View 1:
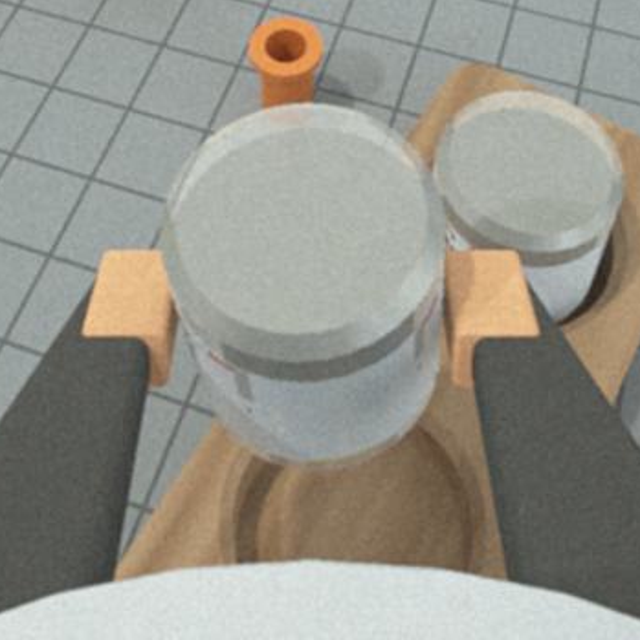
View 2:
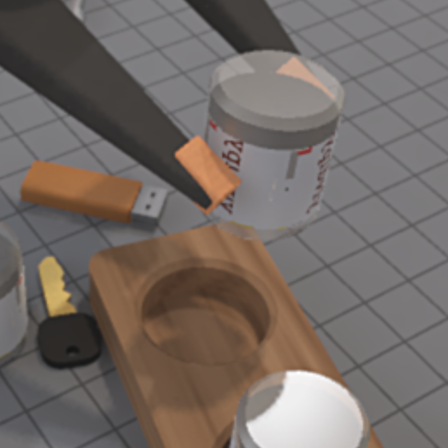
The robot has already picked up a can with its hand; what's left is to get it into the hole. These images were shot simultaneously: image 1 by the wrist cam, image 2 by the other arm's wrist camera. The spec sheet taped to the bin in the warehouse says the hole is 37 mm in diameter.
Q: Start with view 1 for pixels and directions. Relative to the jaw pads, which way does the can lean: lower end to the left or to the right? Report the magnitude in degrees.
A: 4 degrees right
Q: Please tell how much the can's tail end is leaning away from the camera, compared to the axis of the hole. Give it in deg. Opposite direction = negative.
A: -1
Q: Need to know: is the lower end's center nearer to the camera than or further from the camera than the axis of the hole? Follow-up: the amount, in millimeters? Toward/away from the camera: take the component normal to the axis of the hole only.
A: 8 mm further
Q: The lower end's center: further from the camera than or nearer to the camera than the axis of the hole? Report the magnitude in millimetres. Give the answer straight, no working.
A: 8 mm further
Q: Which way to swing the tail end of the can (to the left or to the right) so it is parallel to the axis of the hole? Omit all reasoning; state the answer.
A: right
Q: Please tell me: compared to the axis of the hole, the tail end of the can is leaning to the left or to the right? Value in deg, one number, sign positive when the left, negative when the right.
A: 4
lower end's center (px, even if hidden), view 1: (319, 352)
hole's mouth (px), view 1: (352, 516)
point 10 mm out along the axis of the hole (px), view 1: (354, 495)
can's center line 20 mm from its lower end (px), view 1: (309, 282)
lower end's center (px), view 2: (255, 204)
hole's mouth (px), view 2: (206, 309)
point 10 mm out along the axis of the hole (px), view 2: (208, 285)
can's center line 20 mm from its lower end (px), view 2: (267, 140)
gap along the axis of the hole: 42 mm
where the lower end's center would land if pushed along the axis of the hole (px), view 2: (239, 311)
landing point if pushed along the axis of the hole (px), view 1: (317, 463)
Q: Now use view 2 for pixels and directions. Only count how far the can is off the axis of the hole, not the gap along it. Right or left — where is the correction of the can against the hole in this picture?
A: Left
